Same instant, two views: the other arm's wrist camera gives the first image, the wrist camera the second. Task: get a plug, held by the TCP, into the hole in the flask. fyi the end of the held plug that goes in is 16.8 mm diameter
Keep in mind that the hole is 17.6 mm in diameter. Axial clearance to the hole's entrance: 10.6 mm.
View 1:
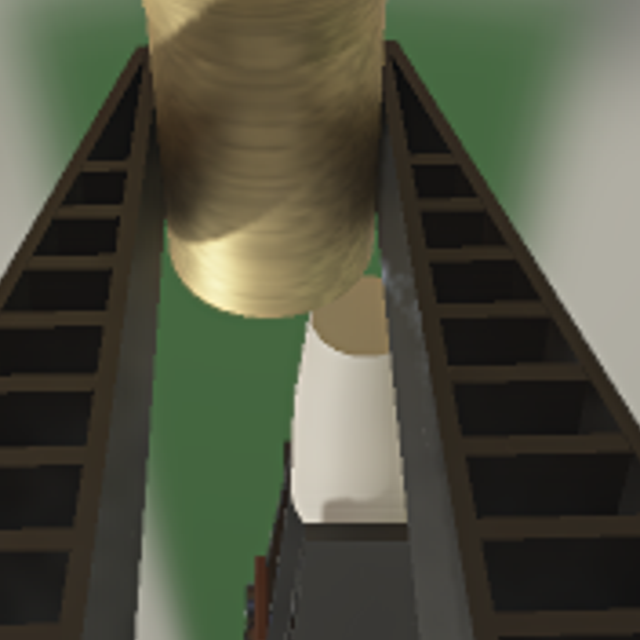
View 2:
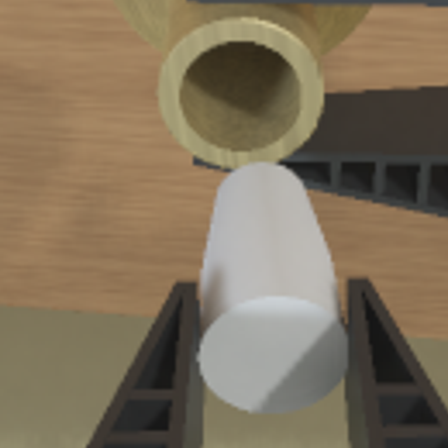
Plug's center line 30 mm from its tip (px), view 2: (272, 335)
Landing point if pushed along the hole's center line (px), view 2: (261, 163)
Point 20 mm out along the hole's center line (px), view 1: (273, 347)
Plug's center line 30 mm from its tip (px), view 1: (356, 468)
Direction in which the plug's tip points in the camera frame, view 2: [-0.05, -0.59, 0.81]
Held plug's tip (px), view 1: (363, 314)
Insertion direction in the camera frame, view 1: [-0.01, -0.80, -0.60]
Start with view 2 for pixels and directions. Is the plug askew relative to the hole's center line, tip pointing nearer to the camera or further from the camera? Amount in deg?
0 degrees
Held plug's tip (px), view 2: (261, 201)
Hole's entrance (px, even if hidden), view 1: (271, 238)
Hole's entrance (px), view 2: (240, 97)
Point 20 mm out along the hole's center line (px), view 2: (239, 169)
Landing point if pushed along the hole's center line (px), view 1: (365, 254)
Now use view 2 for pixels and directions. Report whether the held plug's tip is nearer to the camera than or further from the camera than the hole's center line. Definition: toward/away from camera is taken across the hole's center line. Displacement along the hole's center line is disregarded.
Further
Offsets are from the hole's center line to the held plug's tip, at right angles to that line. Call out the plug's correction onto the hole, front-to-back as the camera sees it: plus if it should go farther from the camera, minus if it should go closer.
-11 mm
